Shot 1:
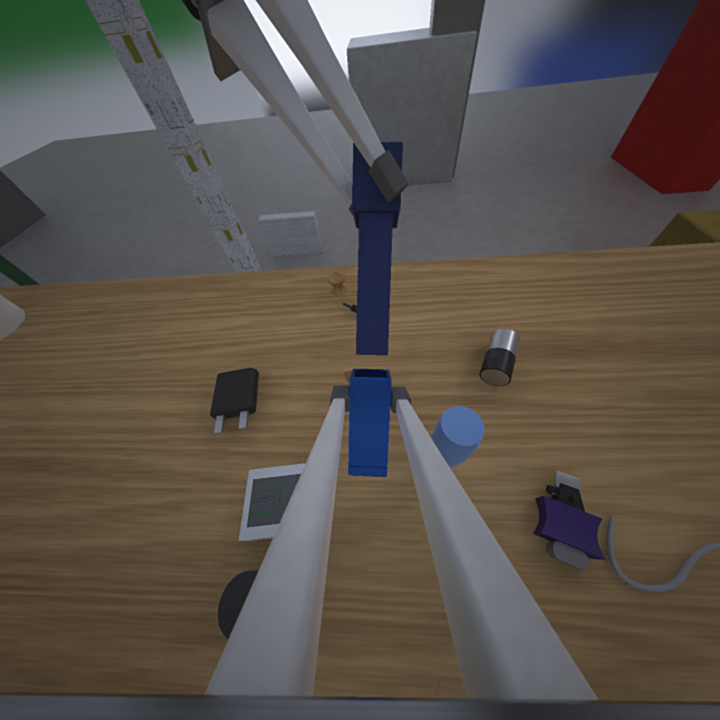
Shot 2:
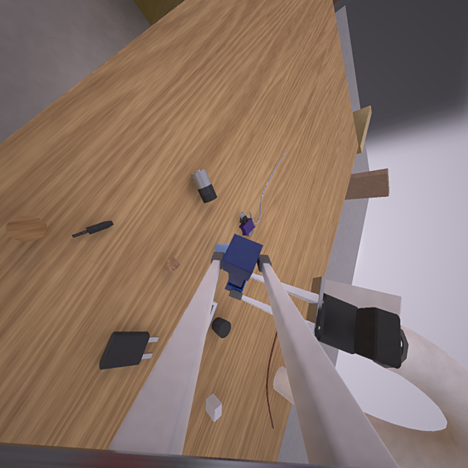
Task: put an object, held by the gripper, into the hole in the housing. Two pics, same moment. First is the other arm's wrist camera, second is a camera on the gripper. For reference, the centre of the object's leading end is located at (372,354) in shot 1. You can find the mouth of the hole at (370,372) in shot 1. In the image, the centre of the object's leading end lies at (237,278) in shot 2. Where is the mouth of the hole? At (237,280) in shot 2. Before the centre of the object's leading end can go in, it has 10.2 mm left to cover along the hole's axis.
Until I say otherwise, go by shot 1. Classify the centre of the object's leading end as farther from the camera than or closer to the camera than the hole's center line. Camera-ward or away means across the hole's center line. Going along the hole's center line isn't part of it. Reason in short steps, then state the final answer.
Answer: Tip at (372,354), hole at (370,372)
Gap along the axis ≈ 10.2 mm
Pushed straight in, it lands at (371,371)
Its miss has a component of 1.0 px farther from the camera
Scale that way ≈ 0.42 px/mm
Offset = 1.0 / 0.42 = 2.4 mm
Answer: farther
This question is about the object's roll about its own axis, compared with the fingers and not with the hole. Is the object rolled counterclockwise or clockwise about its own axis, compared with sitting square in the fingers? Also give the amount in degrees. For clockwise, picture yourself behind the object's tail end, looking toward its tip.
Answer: clockwise, 20°
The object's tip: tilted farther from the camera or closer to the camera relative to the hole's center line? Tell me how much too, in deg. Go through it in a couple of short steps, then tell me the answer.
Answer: If it were straight, the object would be seen about 80° from end-on
It's seen about 86° from end-on
Its tail end leans 86 - 80 = 6° farther from the camera, so its tip points closer to the camera
Answer: closer, 6°
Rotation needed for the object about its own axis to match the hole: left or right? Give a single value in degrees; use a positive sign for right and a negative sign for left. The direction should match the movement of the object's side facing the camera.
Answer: 1
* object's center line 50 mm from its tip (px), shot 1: (374,261)
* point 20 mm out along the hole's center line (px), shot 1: (371,336)
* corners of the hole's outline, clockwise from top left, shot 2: (234,271), (246,277), (241,289), (229,284)
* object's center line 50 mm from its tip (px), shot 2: (239,269)
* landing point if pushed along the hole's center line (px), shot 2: (236,279)
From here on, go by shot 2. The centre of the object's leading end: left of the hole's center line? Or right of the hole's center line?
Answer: left
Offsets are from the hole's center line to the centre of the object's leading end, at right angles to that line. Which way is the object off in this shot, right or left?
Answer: It's off to the left.
